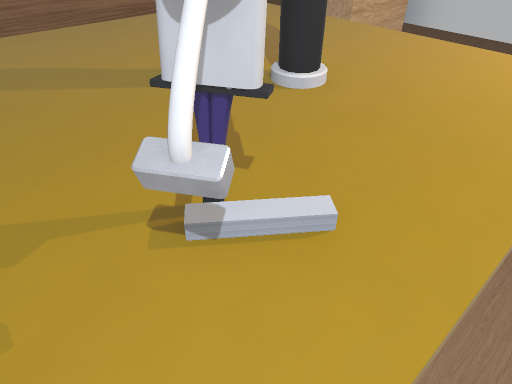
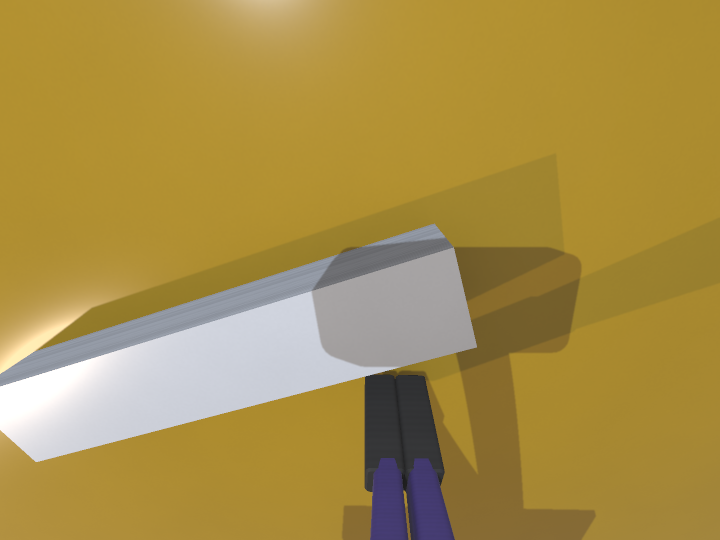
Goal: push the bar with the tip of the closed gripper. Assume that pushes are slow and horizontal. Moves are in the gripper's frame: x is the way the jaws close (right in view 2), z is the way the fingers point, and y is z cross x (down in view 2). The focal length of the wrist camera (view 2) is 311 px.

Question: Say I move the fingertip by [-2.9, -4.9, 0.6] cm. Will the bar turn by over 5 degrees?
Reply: Yes.

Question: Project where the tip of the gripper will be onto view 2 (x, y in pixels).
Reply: [287, 224]

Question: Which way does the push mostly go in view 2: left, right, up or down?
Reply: up
